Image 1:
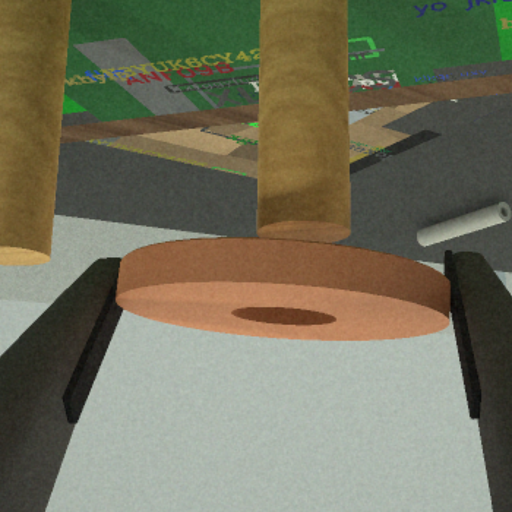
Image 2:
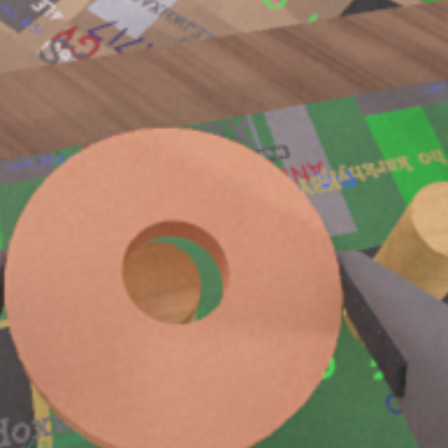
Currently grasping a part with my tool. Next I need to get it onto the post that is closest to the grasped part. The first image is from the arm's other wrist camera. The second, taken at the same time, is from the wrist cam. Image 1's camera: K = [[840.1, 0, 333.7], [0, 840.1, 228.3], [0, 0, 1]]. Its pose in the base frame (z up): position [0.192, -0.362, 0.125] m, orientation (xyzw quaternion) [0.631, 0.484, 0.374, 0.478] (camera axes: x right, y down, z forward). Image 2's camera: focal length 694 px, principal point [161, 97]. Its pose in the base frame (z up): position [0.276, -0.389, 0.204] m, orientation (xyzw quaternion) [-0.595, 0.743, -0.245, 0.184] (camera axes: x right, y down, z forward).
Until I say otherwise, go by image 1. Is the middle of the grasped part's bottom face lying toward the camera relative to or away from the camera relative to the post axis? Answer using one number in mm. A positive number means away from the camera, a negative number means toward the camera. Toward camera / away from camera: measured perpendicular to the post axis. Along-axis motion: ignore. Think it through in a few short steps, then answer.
Image 1: leading end at [286, 278], post at [303, 233]
Image 2: leading end at [172, 284], post at [156, 283]
Let g be the gap along the axis, d the offset away from image 1's camera, and s the offset to the right in image 1
s ≈ -2.7 mm
In image 1 it looks 7.1 mm out along the axis: 0.97 g + 0.26 d = 7.1
In image 2 it looks 0.0 mm out along the axis: 0.35 g + 0.93 d + 0.05 s = 0.0
Solving: g = 8.1 mm, d = -2.9 mm
Answer: -2.9
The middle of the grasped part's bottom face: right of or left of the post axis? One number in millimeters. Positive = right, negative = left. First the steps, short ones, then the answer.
Leading end at [286, 278], post at [303, 233]
Gap along the axis ≈ 8.2 mm
Pushed straight on, it lands at [287, 228]
Its miss has a component of 16.7 px left
Scale that way ≈ 6.22 px/mm
Offset = 16.7 / 6.22 = 2.7 mm
Answer: -2.7
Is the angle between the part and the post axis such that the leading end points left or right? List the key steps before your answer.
Leading end at [286, 278]
10 mm back along its center line: [282, 342]
If it were straight, that would be at [286, 342]
The difference has a component of 4.3 px left
At about 6.53 px/mm, that's 4.3 / 6.53 = 0.7 mm
Its back end leans asin(0.7 / 10) = 4° that way, so its leading end points right
Answer: Right
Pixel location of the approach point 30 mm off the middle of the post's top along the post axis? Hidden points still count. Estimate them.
[303, 422]
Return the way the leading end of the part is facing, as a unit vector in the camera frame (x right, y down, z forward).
[0.06, -0.96, 0.26]
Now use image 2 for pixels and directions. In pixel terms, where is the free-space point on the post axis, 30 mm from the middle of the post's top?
[158, 202]
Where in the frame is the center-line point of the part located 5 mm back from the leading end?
[175, 272]
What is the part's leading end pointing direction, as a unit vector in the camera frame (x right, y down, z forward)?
[-0.08, 0.58, 0.81]
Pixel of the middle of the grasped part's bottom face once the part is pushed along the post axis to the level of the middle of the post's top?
[170, 302]
